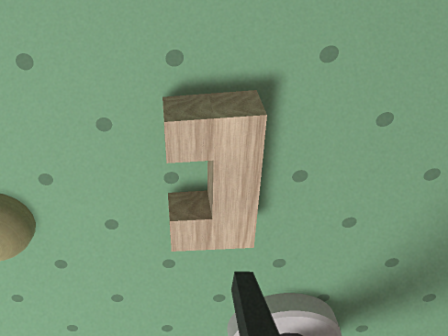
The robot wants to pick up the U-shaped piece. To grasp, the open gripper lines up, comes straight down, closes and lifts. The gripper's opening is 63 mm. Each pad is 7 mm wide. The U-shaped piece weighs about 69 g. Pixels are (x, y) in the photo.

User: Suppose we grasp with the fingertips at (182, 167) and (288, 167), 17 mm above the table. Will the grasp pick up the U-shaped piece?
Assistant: Yes.
